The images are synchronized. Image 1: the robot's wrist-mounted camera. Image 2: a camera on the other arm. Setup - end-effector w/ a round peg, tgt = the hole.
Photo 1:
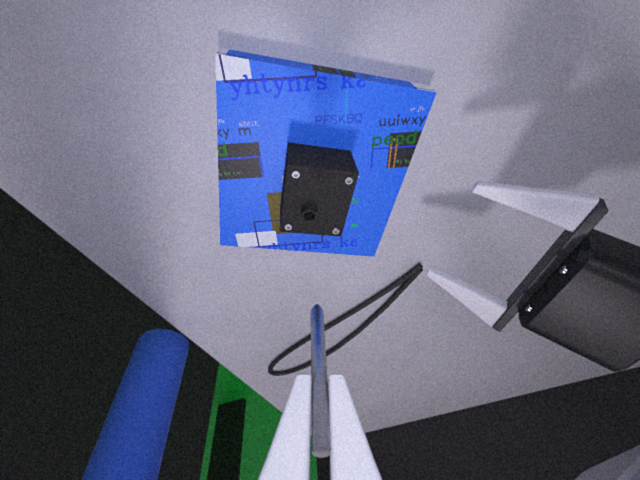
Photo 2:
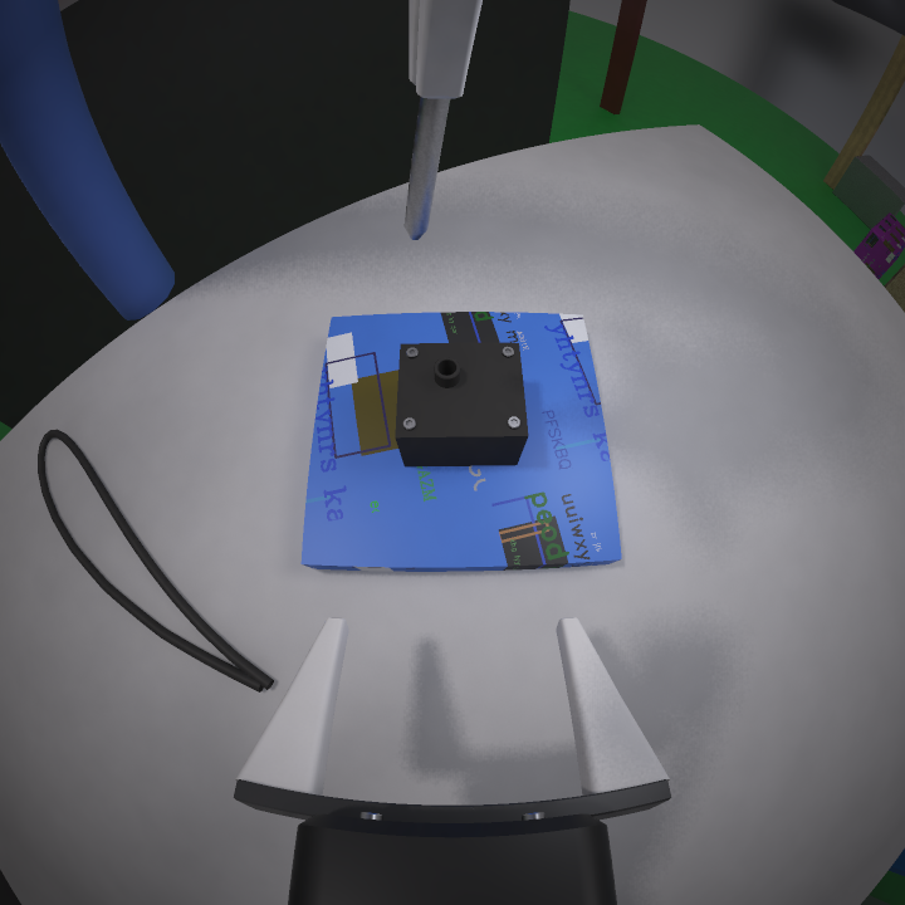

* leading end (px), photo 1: (316, 306)
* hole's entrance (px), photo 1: (309, 216)
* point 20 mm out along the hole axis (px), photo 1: (311, 235)
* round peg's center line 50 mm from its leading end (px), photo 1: (320, 396)
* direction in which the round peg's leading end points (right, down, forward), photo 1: [-0.03, -0.50, 0.87]
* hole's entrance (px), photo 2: (447, 367)
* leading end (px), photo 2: (414, 237)
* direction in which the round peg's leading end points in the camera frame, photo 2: [-0.16, 0.44, 0.88]
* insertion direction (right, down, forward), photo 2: [0.00, 0.37, 0.93]
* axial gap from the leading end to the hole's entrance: 67.4 mm
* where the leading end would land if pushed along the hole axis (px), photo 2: (427, 369)
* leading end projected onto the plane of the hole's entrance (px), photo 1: (309, 225)
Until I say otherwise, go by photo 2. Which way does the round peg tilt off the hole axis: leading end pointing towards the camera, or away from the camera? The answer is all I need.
towards
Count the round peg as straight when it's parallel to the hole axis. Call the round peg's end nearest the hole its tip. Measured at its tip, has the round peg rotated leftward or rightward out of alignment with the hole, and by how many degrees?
Leftward, 10°
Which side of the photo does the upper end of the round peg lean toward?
The right.
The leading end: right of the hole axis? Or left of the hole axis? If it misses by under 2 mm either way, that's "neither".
left
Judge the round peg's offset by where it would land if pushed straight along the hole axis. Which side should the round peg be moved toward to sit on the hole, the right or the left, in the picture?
right
